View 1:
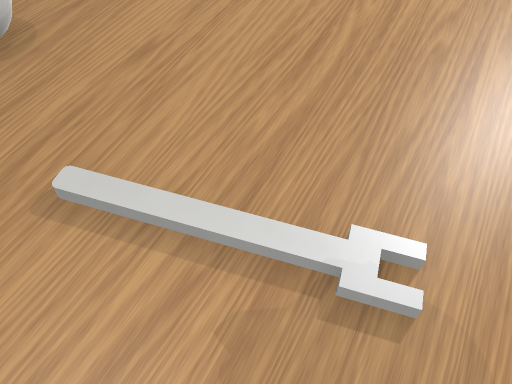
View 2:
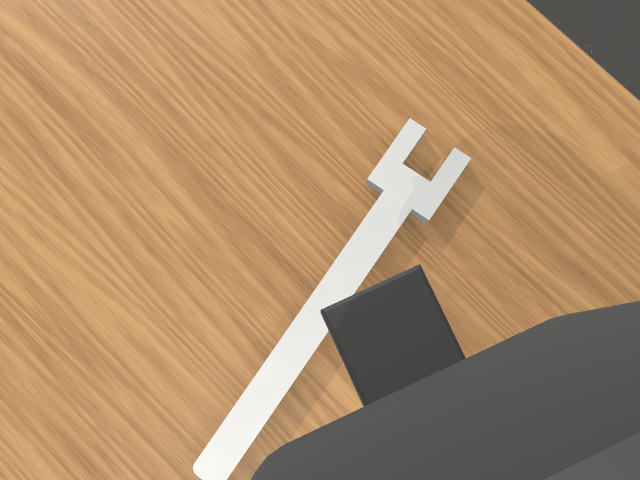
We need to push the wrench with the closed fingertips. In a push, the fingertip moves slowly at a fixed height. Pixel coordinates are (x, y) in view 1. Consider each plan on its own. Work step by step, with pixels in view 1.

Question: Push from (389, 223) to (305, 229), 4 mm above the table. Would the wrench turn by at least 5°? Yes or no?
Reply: Center of mass: (244, 231)
Looking along the push, its line passes 1 mm left of the center of mass.
That leaves almost no lever to turn it.
Answer: No

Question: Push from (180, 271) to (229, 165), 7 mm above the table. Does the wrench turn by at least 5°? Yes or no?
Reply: Center of mass: (244, 231)
Looking along the push, its line passes 25 mm left of the center of mass.
Pushing on the left turns it clockwise.
Answer: Yes
